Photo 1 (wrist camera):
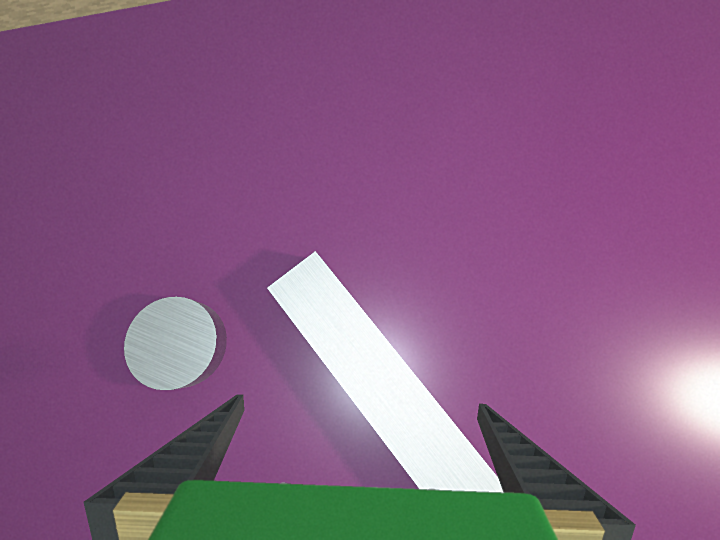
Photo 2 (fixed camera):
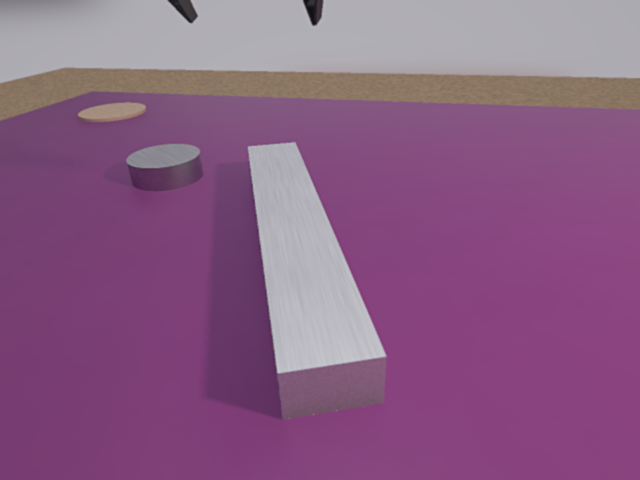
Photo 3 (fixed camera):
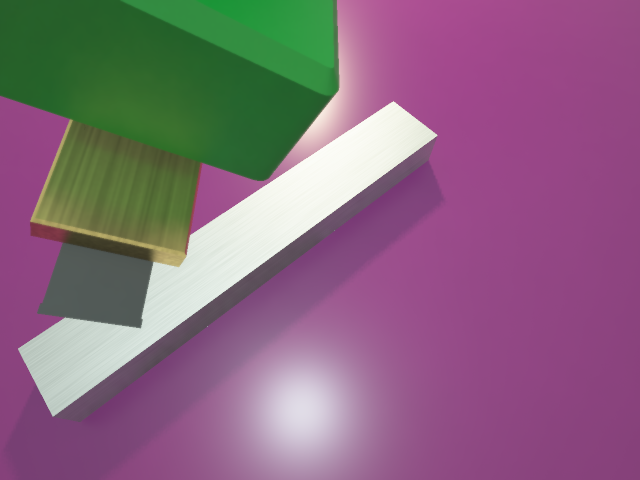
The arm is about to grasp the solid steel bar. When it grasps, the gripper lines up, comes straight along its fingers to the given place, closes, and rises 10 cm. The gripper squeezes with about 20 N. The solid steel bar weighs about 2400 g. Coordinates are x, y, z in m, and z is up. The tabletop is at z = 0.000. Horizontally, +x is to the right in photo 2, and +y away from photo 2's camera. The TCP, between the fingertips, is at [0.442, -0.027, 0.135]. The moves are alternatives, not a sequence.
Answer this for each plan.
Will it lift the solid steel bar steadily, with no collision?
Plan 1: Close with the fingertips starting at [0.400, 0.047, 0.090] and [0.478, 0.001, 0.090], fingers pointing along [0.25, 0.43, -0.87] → No.
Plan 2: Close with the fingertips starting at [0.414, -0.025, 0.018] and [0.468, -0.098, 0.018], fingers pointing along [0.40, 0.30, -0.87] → No.
